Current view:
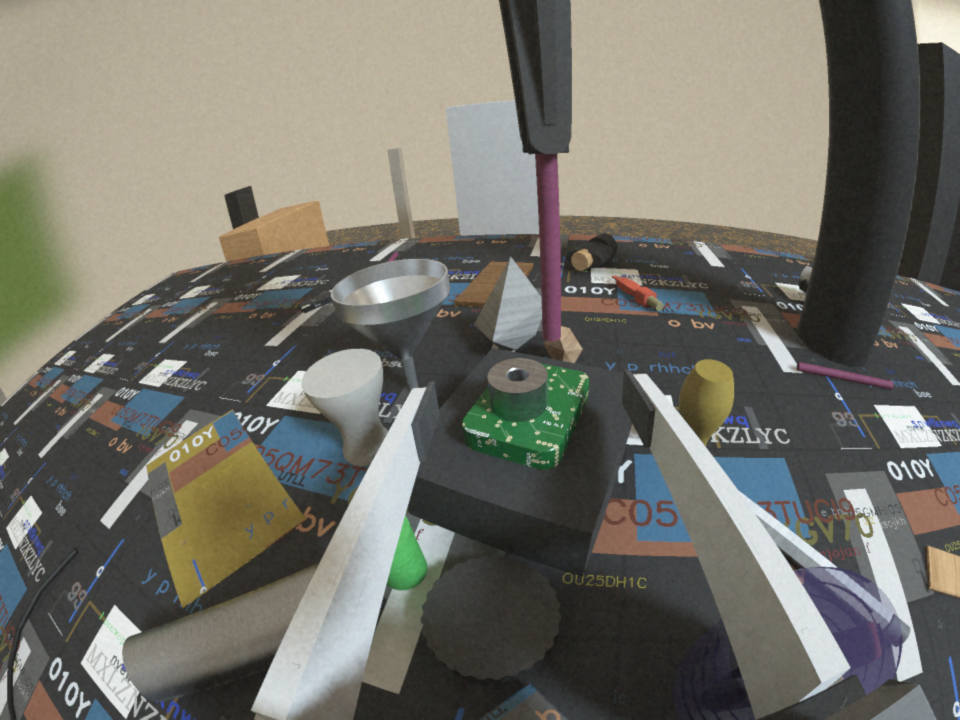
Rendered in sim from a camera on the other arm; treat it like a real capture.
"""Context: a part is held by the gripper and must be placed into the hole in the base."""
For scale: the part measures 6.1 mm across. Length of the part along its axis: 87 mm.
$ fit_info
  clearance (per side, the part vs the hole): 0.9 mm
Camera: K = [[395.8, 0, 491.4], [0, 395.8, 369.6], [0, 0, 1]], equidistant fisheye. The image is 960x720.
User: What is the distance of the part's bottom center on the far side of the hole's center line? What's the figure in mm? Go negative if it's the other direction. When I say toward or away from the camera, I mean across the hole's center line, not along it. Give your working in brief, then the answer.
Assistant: Bottom at [551, 336], hole at [517, 374]
Gap along the axis ≈ 17.8 mm
Pushed straight in, it lands at [551, 380]
Its miss has a component of 6.6 px closer to the camera
Scale that way ≈ 1.63 px/mm
Offset = 6.6 / 1.63 = 4.0 mm
Answer: -4.0
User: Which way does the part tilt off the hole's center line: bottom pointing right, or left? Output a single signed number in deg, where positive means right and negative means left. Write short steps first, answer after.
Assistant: Bottom at [551, 336]
50 mm back along its center line: [547, 182]
If it were straight, that would be at [547, 182]
The difference has a component of 0.0 px right
At about 3.59 px/mm, that's 0.0 / 3.59 = 0.0 mm
Its top leans asin(0.0 / 50) = 0° that way
Answer: 0
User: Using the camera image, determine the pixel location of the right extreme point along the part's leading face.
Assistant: [560, 336]
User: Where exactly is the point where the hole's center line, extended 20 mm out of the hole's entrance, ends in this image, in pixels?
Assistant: [514, 325]
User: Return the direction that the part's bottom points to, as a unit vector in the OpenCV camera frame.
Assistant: [0.08, 0.82, 0.56]
